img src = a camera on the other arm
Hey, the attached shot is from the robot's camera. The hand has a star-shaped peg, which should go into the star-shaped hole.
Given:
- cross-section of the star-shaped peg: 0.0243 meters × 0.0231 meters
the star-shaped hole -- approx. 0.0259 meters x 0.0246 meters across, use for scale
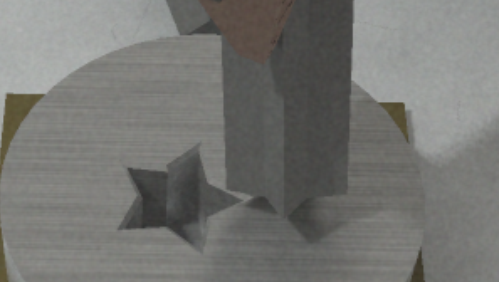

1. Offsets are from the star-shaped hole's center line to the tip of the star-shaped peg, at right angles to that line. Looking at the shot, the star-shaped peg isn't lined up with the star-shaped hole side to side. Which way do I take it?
Left
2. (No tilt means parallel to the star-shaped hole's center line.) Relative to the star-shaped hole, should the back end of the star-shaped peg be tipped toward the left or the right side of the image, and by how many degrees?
Toward the right side, 6 degrees
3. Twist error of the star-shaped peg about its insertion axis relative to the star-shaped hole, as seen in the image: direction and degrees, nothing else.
clockwise 24°
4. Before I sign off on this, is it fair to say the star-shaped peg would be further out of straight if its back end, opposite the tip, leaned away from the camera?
Yes
